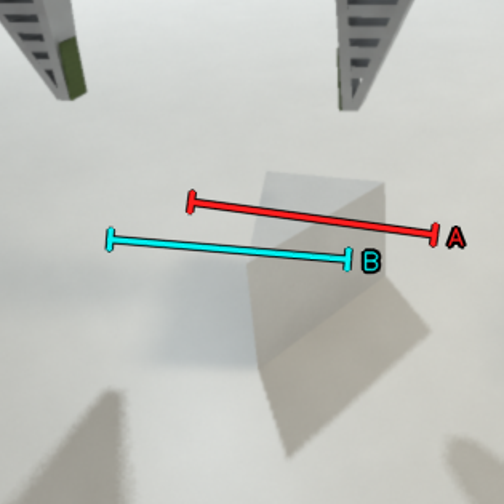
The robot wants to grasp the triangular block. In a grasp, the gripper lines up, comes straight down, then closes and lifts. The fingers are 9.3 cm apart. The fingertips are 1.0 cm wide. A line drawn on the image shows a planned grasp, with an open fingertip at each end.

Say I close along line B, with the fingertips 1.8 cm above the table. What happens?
A finger hits the triangular block on the way in.
